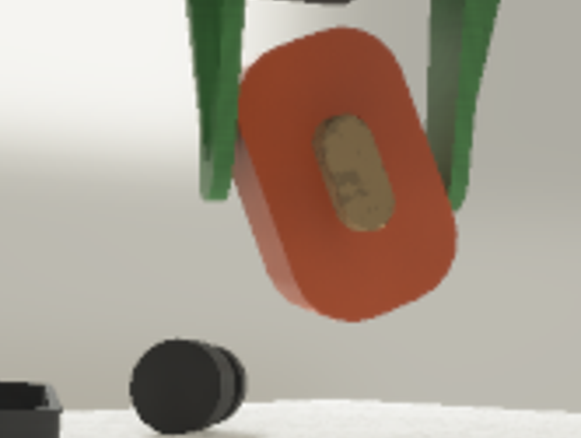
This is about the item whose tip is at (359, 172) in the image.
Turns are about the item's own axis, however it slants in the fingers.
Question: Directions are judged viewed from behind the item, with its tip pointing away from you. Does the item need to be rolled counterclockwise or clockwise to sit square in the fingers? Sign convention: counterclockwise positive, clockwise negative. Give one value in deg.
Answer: 23

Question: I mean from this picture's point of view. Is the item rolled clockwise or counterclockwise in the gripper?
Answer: counterclockwise

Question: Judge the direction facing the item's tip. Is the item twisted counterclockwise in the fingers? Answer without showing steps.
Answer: yes

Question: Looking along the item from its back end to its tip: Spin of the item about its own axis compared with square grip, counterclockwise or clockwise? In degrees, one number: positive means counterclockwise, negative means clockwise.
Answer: -23
